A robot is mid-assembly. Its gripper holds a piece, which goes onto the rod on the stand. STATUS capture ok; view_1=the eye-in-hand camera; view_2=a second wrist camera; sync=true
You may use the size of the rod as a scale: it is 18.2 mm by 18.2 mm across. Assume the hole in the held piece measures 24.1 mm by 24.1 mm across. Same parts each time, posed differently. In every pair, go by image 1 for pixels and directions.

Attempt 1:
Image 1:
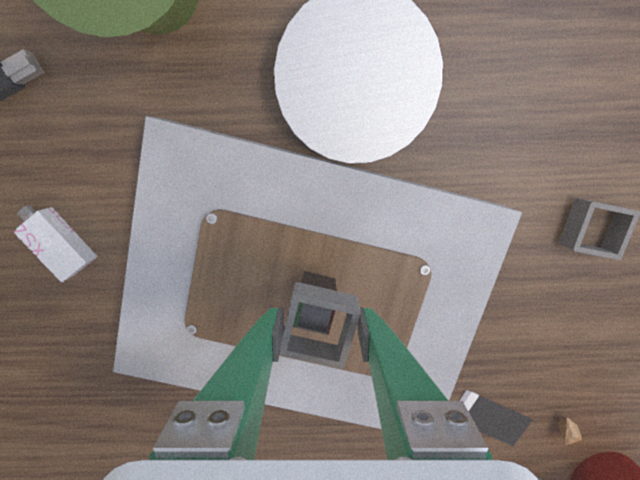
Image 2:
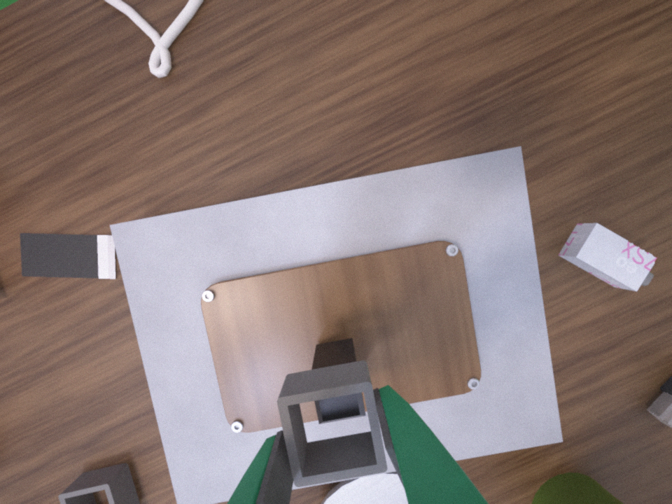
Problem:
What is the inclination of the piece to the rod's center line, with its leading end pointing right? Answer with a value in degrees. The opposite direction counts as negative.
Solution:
0
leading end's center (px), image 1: x=319, y=317
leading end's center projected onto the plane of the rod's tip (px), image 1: x=319, y=316
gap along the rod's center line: 1.5 mm

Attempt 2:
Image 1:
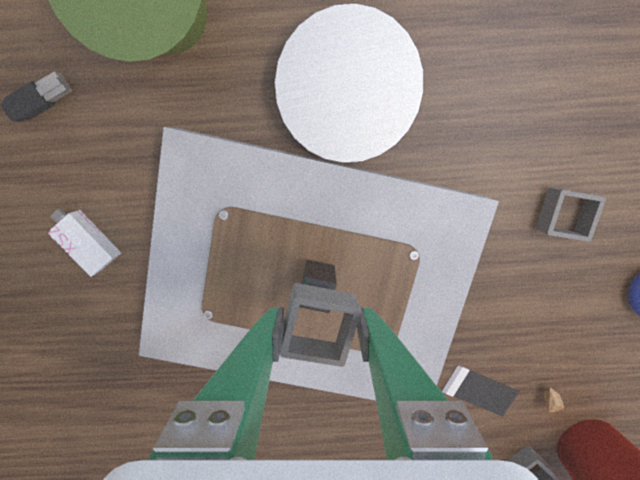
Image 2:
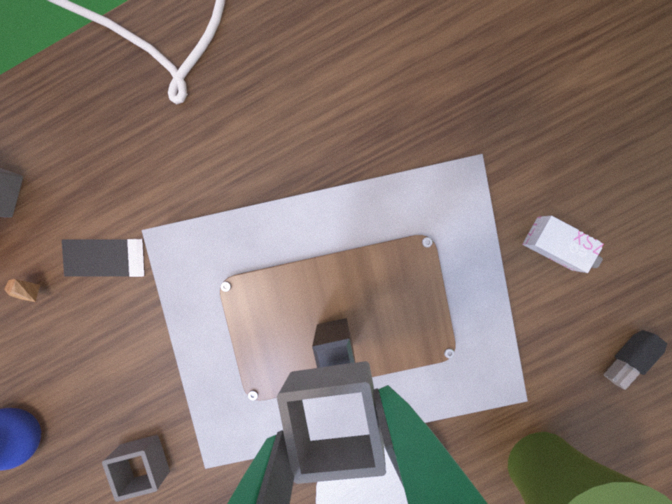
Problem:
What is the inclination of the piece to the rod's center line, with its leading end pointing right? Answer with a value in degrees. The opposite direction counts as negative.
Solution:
-5
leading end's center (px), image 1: x=317, y=316
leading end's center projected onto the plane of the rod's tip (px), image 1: x=317, y=292
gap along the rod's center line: 29.4 mm

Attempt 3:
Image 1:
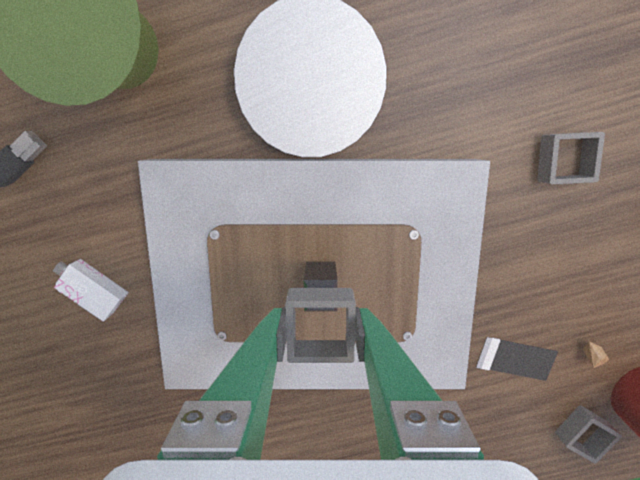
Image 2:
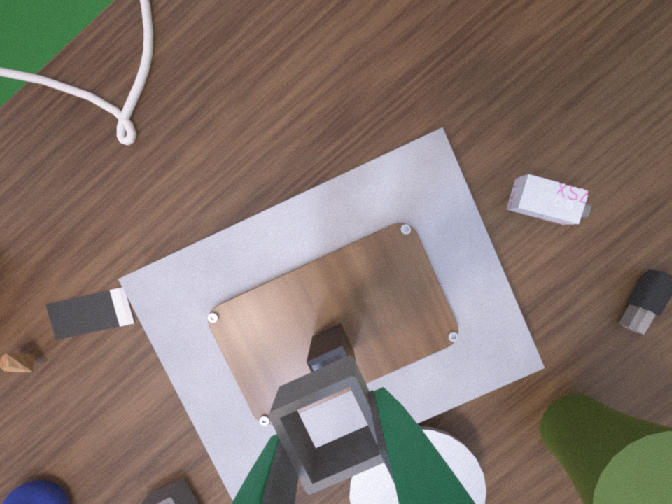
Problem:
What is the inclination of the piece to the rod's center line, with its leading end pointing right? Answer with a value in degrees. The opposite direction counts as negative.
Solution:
0
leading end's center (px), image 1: x=320, y=317
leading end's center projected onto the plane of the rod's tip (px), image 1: x=320, y=297
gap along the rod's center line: 24.3 mm

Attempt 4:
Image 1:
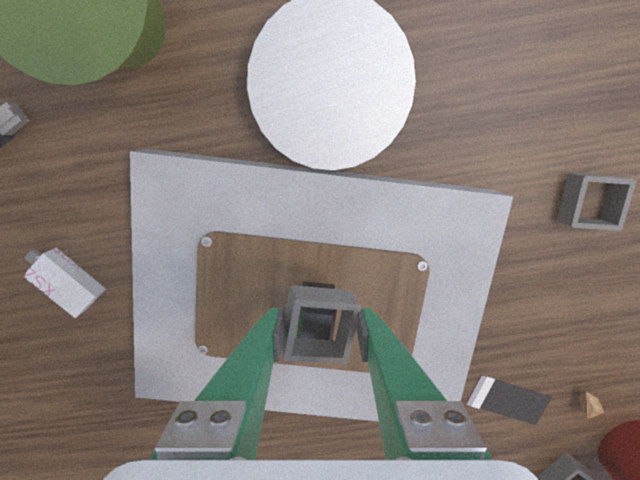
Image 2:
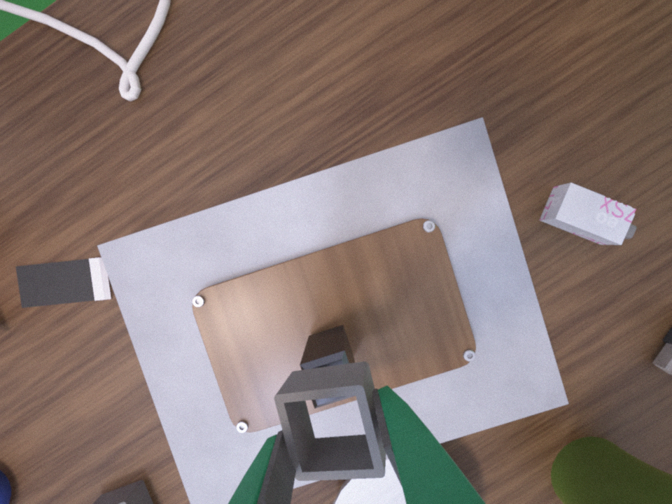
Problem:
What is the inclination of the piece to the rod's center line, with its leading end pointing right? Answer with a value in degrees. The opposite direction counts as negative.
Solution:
-12
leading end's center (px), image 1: x=315, y=316
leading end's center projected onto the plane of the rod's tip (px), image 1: x=315, y=313
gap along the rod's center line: 3.4 mm
